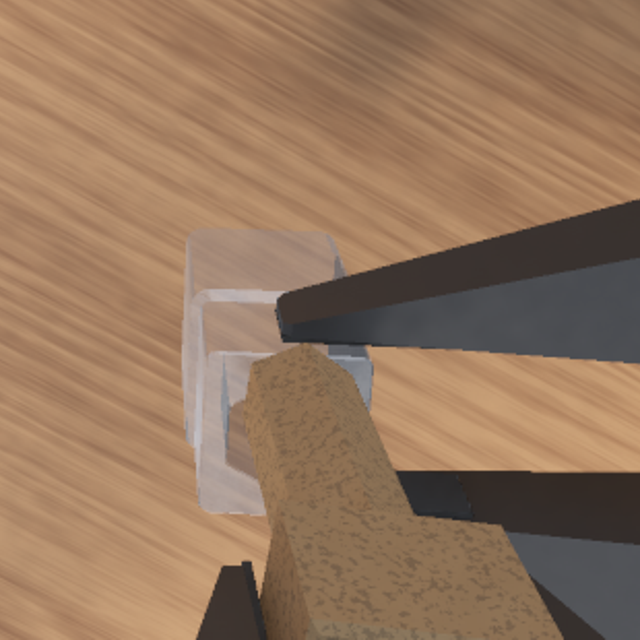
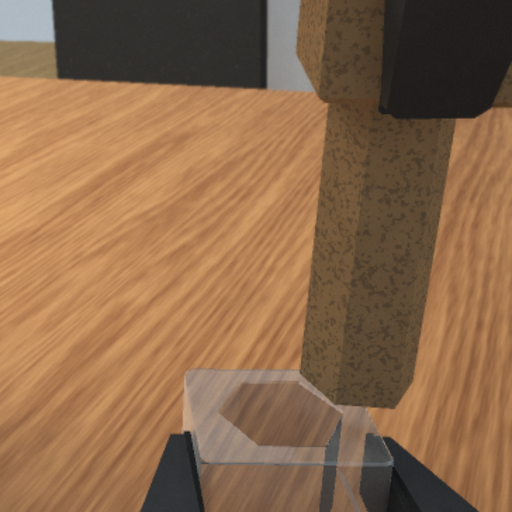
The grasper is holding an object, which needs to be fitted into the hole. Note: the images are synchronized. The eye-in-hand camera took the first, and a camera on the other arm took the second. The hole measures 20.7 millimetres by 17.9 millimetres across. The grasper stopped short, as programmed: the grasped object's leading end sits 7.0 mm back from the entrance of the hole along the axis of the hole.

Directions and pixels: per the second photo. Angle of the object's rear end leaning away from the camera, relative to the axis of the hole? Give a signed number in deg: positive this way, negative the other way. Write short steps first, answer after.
Leading end at (355, 377)
30 mm back along its center line: (378, 209)
If it were straight, that would be at (375, 205)
The difference has a component of 3.2 px toward the camera
At about 2.25 px/mm, that's 3.2 / 2.25 = 1.4 mm
Its rear end leans asin(1.4 / 30) = 3° that way, so its leading end points away from the camera
Answer: -3
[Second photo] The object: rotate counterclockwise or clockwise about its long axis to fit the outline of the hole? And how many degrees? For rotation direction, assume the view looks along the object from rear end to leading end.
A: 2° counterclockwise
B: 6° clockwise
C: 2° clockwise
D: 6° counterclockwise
D
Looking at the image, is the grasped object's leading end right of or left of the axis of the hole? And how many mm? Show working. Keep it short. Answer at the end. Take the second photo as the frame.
Leading end at (355, 377), hole at (280, 411)
Gap along the axis ≈ 7.0 mm
Pushed straight in, it lands at (351, 414)
Its miss has a component of 71.0 px right
Scale that way ≈ 6.32 px/mm
Offset = 71.0 / 6.32 = 11.2 mm
Answer: Right, 11.2 mm
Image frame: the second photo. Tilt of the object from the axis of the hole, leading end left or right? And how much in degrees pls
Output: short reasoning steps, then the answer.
Leading end at (355, 377)
30 mm back along its center line: (378, 209)
If it were straight, that would be at (375, 205)
The difference has a component of 3.1 px right
At about 7.04 px/mm, that's 3.1 / 7.04 = 0.4 mm
Its rear end leans asin(0.4 / 30) = 1° that way, so its leading end points left
Answer: Left, 1°
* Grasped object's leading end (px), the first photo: (296, 394)
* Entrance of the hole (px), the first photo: (284, 438)
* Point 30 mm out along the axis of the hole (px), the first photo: (306, 548)
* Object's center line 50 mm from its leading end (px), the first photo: (367, 602)
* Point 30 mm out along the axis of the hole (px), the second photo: (294, 246)
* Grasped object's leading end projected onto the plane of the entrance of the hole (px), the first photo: (291, 373)
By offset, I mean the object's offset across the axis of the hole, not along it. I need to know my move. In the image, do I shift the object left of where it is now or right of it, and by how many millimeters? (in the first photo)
Left of it, 3.4 mm
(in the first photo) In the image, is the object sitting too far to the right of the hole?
Yes
